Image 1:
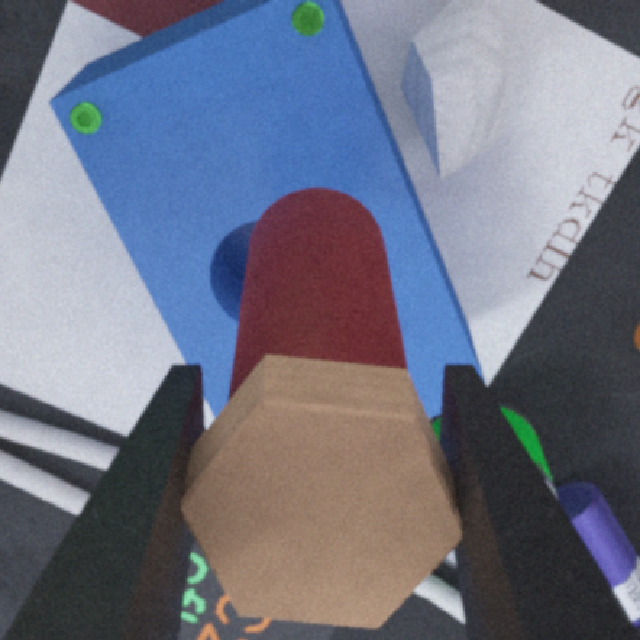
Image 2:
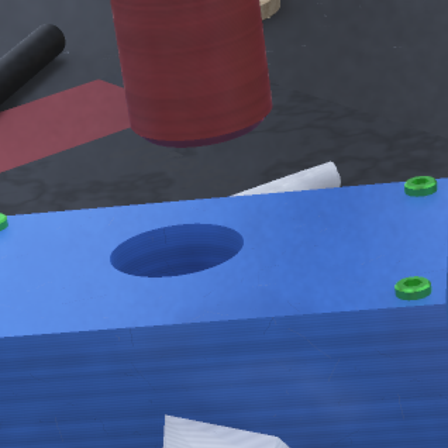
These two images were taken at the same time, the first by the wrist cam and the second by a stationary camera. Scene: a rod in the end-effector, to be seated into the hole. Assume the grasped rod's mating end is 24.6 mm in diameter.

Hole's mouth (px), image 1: [268, 276]
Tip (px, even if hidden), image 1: [317, 250]
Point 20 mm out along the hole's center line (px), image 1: [264, 312]
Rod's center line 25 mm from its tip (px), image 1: [318, 301]
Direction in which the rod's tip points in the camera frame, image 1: [-0.01, -0.46, 0.89]
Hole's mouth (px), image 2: [176, 249]
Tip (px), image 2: [202, 125]
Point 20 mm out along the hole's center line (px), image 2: [161, 146]
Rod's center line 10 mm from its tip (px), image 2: [194, 69]
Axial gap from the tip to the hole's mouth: 28.6 mm
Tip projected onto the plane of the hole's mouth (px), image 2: [223, 279]
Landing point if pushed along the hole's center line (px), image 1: [317, 204]
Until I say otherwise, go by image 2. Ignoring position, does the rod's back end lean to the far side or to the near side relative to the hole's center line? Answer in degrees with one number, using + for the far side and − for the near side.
-1
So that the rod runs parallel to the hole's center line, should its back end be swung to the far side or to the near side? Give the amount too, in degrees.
Far side, 1 degree
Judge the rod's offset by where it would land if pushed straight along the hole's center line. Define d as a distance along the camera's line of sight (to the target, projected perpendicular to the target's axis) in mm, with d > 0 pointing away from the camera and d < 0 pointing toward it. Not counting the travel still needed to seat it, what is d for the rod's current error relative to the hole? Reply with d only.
-17.1
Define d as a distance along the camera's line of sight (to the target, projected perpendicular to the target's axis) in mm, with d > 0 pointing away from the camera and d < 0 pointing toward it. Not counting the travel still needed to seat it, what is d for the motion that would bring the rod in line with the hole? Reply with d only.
17.1
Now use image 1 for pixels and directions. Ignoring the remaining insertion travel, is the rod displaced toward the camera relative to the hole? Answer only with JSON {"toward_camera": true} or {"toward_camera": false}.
{"toward_camera": true}
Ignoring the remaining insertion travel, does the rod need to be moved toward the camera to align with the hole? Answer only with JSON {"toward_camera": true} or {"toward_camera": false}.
{"toward_camera": false}
